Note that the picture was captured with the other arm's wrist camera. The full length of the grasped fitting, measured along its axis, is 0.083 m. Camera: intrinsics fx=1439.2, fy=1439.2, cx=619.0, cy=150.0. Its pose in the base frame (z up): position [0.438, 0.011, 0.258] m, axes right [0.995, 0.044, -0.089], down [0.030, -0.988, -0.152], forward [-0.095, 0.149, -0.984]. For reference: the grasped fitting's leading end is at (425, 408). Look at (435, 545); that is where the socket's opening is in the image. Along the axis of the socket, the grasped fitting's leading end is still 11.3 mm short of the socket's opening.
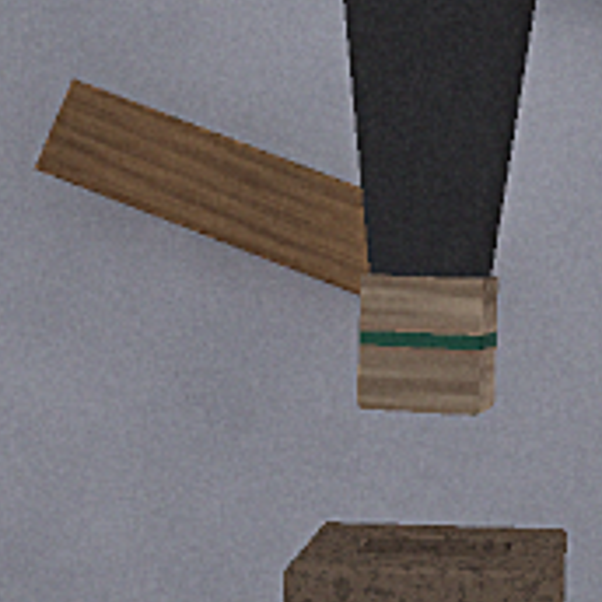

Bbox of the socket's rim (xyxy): [356, 534, 510, 557]
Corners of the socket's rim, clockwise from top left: (368, 534), (510, 538), (505, 557), (356, 552)
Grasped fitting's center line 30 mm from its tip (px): (437, 59)
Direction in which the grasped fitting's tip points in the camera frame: [-0.03, 1.00, -0.04]
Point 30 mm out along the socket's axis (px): (449, 190)
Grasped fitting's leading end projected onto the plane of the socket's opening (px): (420, 542)
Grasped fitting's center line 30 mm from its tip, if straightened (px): (439, 59)
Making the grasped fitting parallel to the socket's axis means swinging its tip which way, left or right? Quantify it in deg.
0 degrees
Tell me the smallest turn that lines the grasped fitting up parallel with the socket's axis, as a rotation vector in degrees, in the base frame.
[0, 0, 0]
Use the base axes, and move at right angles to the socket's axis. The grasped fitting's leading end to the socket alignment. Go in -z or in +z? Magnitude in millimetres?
+z, 1.0 mm
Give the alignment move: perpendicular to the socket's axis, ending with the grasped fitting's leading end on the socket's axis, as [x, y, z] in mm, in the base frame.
[1.5, -0.1, 1.0]
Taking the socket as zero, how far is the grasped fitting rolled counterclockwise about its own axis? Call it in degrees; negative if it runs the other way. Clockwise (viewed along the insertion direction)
-13
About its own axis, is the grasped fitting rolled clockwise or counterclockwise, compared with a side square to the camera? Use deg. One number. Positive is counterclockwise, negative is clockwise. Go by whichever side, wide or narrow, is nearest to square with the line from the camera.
-19
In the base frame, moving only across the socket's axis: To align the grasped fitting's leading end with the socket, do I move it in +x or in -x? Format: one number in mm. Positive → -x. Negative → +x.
-1.5
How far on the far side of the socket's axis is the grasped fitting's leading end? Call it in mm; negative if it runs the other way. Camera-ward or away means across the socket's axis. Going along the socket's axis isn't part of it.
1.3
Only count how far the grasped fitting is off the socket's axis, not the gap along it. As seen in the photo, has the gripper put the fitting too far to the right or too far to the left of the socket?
It has put it too far to the left.
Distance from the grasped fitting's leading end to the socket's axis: 1.8 mm
